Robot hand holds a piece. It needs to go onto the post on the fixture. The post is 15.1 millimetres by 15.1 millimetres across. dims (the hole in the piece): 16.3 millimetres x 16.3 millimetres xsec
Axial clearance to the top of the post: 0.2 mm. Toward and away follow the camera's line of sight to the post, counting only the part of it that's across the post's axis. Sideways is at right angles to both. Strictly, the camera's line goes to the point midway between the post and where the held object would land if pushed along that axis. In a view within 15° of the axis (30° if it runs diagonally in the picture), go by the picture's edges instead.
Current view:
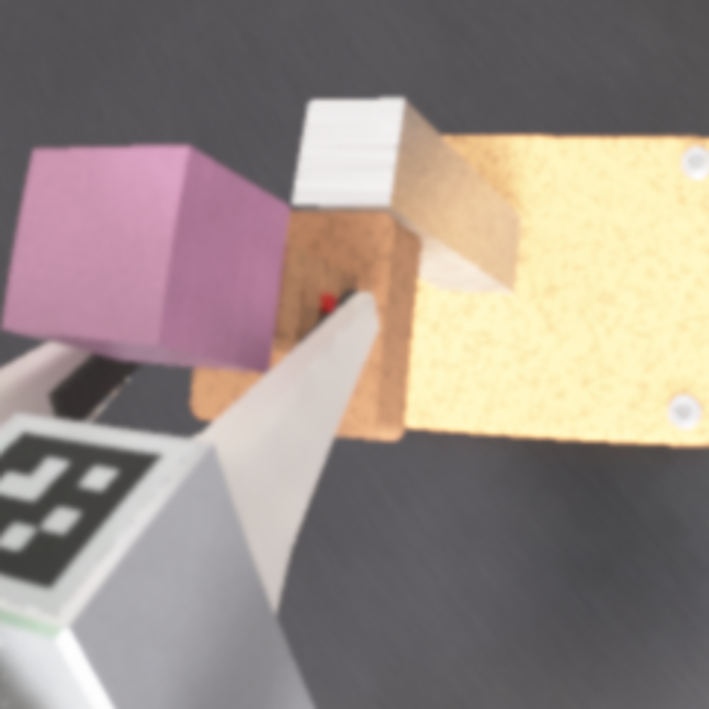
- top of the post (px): x=347, y=151
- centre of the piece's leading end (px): x=322, y=330
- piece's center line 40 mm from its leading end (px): x=141, y=261
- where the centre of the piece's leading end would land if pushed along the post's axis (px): x=322, y=330
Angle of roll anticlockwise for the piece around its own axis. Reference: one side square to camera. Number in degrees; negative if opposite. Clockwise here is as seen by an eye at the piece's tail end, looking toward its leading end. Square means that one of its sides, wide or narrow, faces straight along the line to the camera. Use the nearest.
14
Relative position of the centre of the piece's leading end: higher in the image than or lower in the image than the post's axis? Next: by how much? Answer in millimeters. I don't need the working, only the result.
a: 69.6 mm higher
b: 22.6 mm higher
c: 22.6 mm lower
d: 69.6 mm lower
c
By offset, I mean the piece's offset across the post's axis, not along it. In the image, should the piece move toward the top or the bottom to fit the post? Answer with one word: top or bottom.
top
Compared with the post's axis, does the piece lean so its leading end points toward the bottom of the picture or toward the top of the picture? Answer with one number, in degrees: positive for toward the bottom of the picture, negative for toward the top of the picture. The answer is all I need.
0
